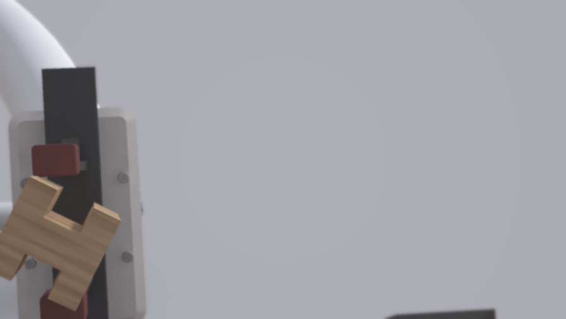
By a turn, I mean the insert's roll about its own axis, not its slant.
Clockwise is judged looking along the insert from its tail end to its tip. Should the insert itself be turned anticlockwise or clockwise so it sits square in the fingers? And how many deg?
clockwise, 30°
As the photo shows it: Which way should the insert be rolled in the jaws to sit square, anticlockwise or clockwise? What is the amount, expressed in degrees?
anticlockwise, 30°
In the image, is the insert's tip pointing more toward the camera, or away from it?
toward
